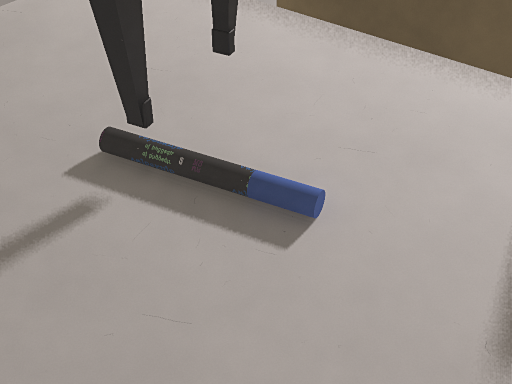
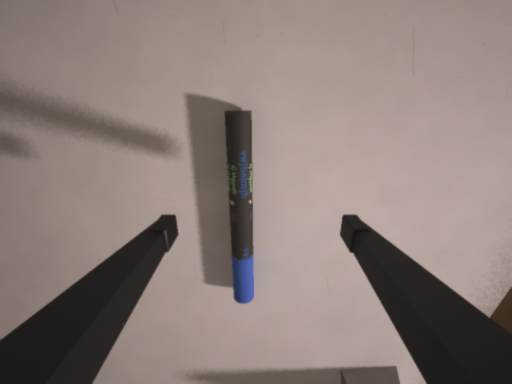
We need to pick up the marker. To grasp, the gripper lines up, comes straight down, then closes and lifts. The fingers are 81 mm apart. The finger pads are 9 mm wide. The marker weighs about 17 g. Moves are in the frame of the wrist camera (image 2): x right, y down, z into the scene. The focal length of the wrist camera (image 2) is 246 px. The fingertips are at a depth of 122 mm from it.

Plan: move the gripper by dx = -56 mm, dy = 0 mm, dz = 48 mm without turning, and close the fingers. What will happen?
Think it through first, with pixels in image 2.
Open fingertips: (119, 215) and (236, 215)
Their height above the table: 9 mm
Way in: a finger hits the marker at (240, 213).
Answer: A finger hits the marker on the way in.

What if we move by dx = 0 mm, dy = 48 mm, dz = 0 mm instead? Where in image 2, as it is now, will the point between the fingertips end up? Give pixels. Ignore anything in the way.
(258, 321)

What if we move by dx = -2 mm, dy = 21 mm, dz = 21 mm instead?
(255, 256)

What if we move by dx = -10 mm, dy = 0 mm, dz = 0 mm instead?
(238, 225)

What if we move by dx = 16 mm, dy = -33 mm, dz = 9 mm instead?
(289, 160)
